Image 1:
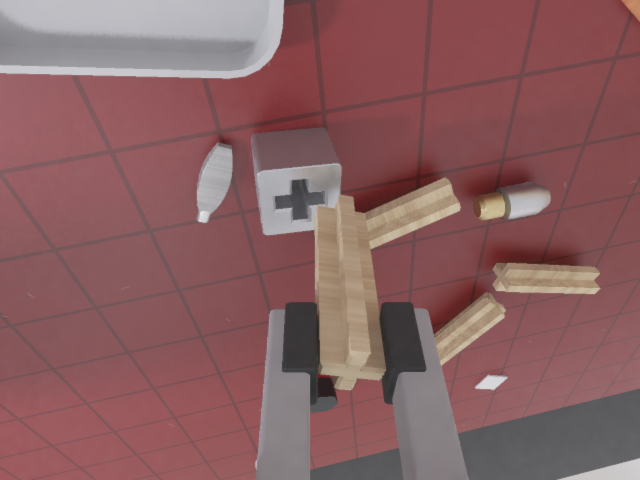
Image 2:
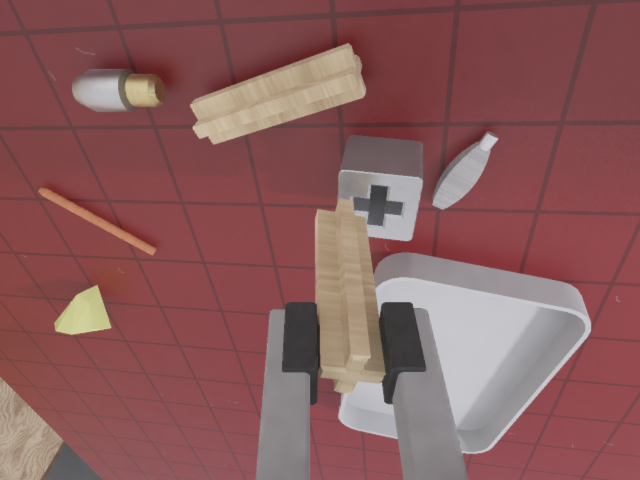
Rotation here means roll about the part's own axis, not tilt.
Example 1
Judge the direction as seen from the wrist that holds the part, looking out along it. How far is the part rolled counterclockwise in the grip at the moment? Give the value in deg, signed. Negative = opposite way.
-11.7
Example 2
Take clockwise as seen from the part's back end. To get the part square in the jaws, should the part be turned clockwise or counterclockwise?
Counterclockwise
